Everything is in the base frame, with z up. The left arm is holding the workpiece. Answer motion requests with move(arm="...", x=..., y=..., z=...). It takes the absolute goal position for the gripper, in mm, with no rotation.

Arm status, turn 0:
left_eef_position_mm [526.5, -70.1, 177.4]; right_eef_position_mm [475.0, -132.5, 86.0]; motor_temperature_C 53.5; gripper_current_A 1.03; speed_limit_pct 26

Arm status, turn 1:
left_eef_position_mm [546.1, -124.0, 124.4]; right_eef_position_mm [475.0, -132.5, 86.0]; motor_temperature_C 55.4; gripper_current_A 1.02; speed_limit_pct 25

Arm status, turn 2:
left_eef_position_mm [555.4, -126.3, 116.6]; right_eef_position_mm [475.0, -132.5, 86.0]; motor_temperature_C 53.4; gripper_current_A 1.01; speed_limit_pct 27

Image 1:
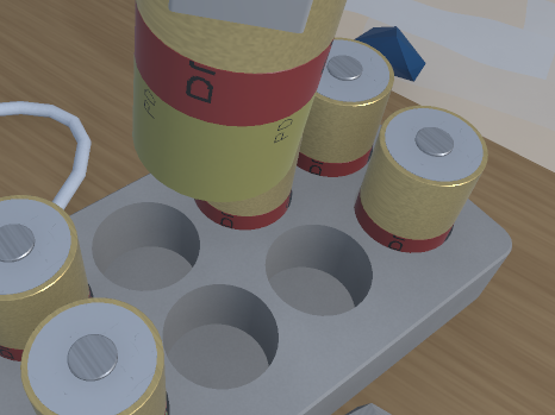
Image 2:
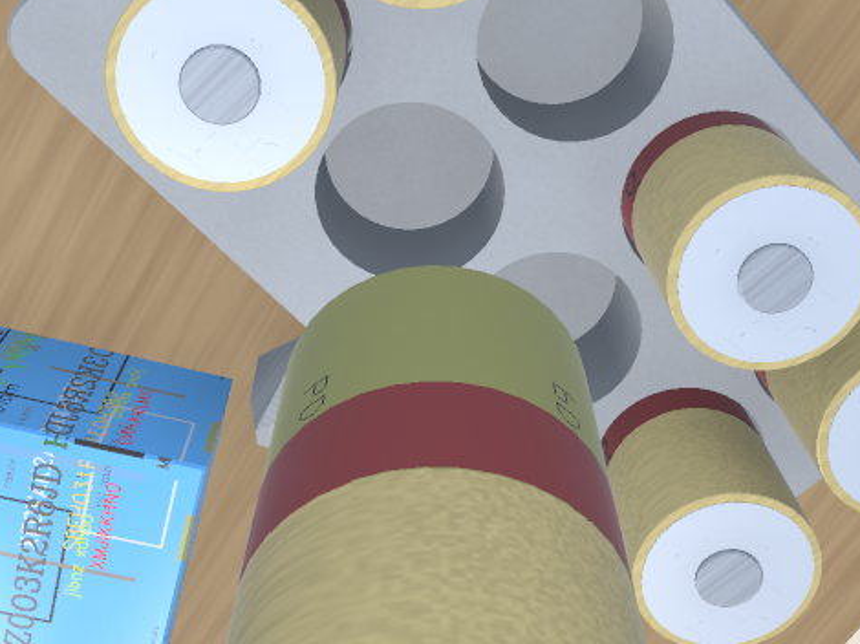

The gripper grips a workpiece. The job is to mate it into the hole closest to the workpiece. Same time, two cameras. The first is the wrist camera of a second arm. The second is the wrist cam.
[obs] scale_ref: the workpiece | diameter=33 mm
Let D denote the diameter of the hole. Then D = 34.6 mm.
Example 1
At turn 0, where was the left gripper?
[526.5, -70.1, 177.4]

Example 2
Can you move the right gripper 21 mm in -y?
move(arm="right", x=475.0, y=-153.5, z=86.0)

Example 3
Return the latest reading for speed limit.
27%
